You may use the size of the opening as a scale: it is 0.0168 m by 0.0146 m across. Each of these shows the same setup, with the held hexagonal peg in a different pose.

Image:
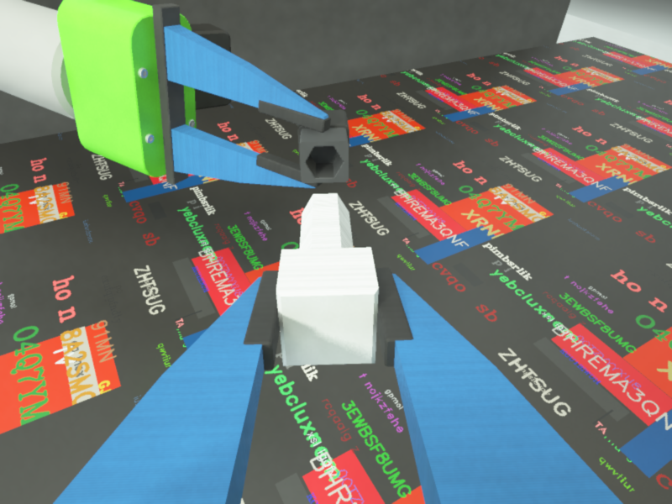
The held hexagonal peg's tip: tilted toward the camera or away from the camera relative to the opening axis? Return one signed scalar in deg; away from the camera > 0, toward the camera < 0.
0
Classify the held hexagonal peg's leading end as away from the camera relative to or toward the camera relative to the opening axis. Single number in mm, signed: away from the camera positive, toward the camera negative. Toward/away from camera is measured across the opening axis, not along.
0.0
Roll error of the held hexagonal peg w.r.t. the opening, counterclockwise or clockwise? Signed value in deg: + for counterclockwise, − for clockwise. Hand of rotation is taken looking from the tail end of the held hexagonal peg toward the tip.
0

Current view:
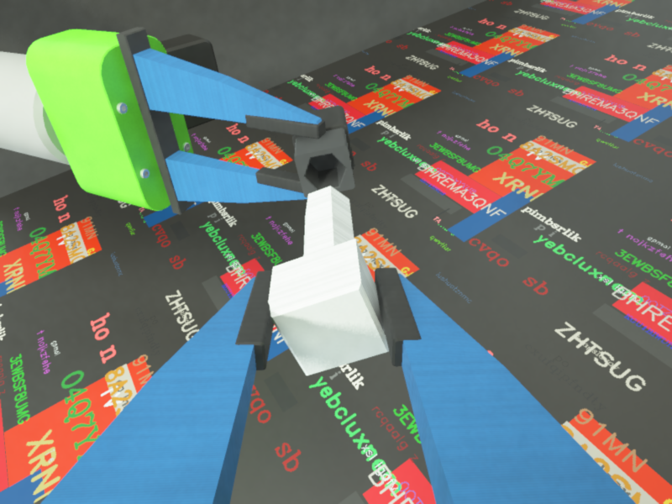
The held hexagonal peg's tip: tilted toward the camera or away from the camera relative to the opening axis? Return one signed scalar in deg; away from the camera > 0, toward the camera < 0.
0
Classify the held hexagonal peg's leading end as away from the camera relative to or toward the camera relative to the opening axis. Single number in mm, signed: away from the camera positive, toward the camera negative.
-0.1
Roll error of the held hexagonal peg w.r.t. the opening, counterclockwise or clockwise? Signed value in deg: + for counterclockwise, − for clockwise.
10

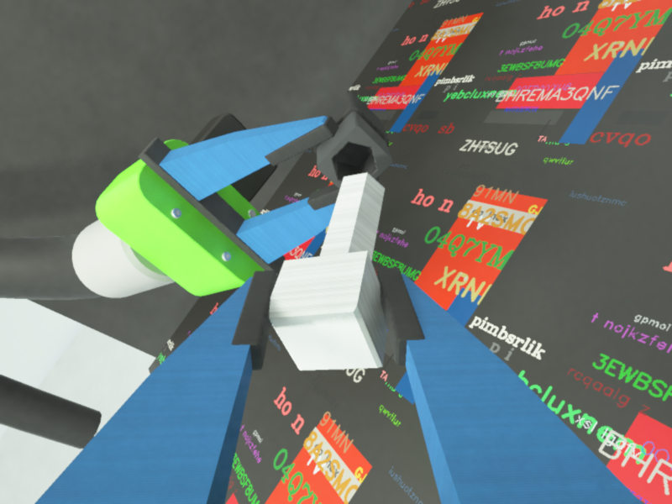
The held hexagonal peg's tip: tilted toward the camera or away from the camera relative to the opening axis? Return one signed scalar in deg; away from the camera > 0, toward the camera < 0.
-9
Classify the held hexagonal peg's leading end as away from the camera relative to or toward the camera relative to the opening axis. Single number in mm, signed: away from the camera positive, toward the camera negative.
4.5

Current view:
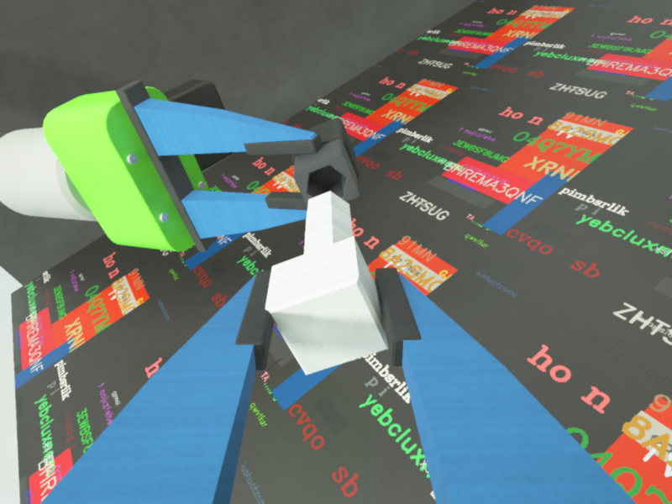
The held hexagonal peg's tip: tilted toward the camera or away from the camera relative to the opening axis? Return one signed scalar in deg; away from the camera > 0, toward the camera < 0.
0
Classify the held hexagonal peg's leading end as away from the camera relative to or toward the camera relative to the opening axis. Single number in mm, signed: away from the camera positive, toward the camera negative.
0.1
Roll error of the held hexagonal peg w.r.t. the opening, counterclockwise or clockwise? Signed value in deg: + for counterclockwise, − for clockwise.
0

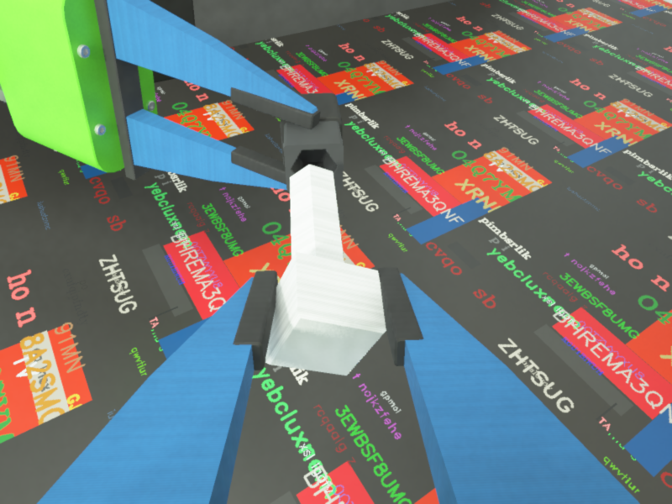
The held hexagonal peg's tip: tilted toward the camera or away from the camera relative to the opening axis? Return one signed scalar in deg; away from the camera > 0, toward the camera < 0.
-9
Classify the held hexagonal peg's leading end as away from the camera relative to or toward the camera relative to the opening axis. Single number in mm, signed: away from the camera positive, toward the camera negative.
-3.2
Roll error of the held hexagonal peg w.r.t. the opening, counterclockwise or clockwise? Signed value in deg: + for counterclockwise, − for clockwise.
-23

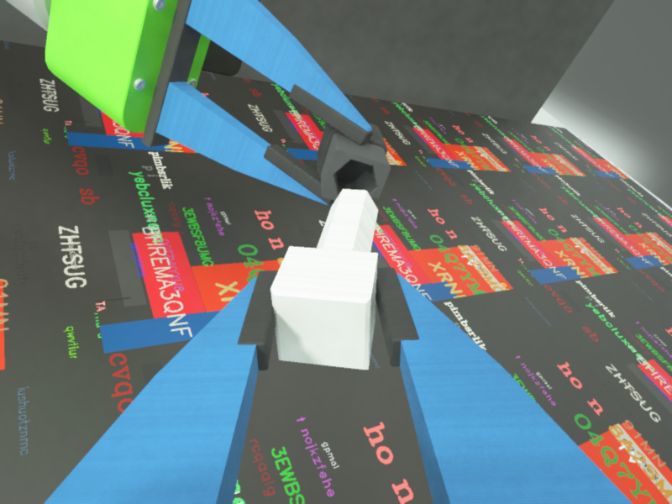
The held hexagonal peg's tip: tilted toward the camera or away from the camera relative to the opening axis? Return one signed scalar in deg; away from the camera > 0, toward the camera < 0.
-1
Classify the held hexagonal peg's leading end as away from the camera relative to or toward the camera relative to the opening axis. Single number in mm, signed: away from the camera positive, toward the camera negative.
4.5
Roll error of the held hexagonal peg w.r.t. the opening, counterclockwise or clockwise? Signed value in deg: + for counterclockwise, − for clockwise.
18

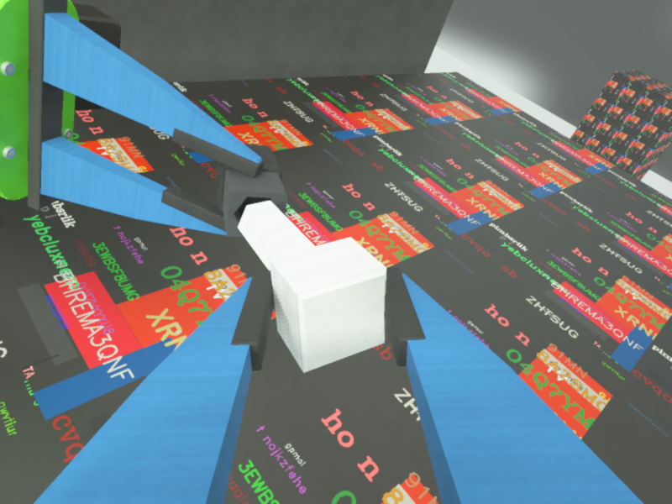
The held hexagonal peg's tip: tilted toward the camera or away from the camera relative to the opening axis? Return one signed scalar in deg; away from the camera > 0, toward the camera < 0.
3
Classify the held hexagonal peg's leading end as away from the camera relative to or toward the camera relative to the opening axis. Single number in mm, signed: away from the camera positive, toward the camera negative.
-5.5
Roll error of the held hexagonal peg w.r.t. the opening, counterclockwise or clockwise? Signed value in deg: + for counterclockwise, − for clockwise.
12

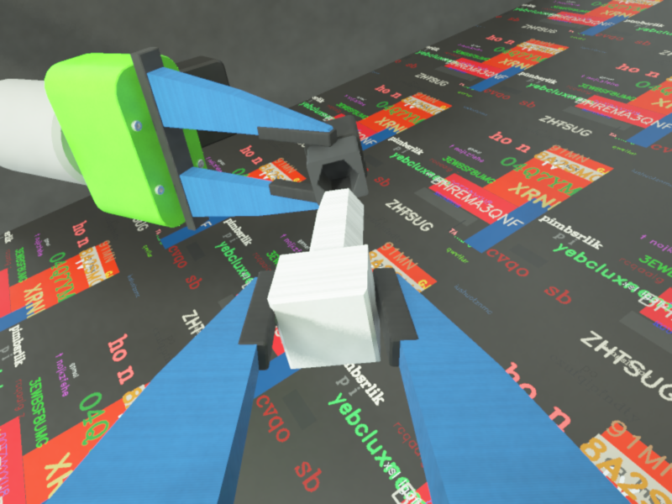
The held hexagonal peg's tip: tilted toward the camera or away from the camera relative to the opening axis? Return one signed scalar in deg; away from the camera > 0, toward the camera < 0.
-2
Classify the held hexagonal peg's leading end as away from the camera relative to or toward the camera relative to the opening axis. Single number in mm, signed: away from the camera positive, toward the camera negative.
0.0
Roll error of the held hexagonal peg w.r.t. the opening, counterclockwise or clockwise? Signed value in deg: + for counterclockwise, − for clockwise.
-3
